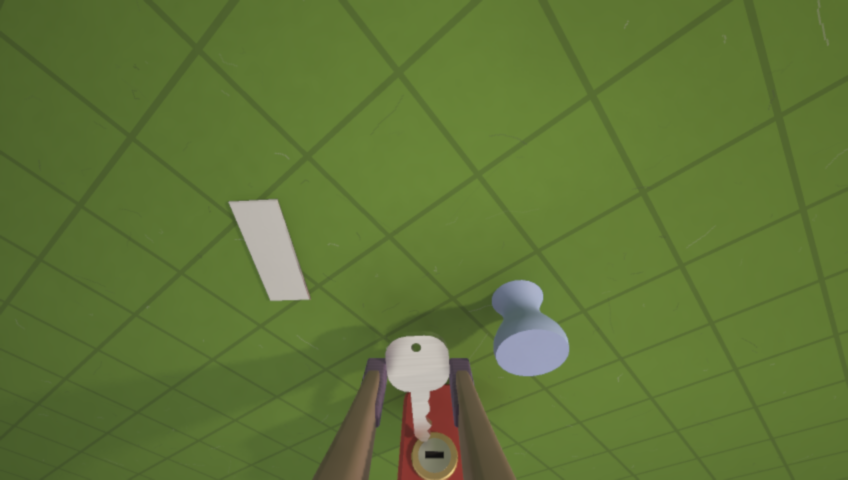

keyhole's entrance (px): [434, 454]
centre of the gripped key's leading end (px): [424, 439]
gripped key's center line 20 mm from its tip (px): [420, 398]
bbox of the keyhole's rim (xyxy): [424, 451, 444, 458]
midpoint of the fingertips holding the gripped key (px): [418, 367]
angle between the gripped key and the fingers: 89°
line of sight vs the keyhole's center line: 25°
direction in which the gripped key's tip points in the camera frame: [0.07, 0.96, 0.25]
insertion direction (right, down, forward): [0.03, 0.83, 0.56]
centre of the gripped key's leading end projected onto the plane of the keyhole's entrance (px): [424, 441]
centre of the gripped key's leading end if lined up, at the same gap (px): [434, 452]
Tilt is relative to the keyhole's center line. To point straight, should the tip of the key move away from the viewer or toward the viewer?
away
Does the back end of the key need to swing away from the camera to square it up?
No
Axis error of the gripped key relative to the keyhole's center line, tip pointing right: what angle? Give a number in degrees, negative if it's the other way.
2
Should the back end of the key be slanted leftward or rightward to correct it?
It should be slanted rightward.
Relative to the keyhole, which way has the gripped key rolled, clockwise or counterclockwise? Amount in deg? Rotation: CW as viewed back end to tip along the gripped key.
1° counterclockwise
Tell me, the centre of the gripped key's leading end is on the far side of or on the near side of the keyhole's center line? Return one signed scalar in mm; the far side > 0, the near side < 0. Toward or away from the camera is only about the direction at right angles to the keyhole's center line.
5.5
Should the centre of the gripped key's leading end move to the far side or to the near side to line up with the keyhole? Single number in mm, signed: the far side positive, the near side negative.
-5.5
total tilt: 19°
